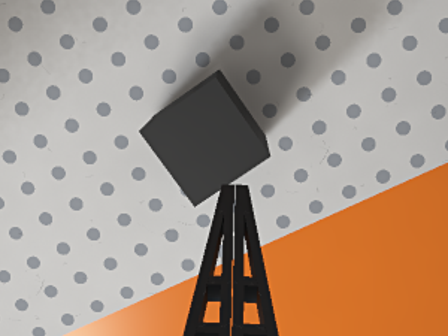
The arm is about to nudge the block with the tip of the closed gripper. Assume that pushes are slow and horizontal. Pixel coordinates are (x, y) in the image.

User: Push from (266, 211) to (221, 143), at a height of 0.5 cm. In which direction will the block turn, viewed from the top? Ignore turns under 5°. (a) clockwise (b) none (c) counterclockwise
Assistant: b
